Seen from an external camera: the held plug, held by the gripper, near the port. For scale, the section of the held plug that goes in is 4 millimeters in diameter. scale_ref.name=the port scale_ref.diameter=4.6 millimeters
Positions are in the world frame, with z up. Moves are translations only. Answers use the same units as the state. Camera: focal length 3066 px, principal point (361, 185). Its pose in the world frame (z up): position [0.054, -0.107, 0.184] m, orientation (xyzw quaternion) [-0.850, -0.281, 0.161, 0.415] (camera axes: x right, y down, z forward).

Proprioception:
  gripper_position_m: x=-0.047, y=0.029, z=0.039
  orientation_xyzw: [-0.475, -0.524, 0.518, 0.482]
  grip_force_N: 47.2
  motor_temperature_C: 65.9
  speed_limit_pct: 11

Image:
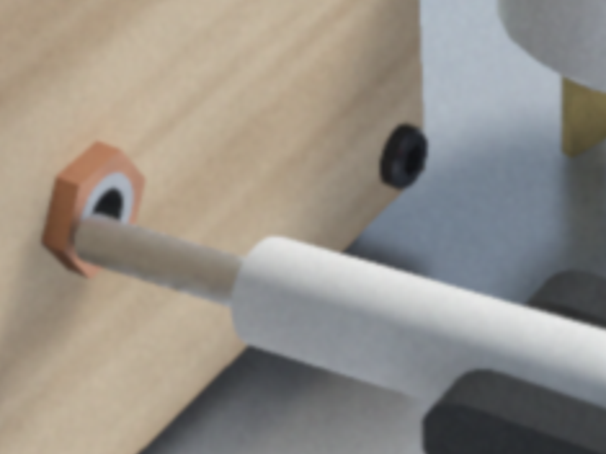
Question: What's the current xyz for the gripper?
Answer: x=-0.047, y=0.029, z=0.039

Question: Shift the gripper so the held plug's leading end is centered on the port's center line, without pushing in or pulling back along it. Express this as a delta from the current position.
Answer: x=0.000, y=0.003, z=0.000

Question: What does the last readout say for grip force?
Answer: 47.2 N
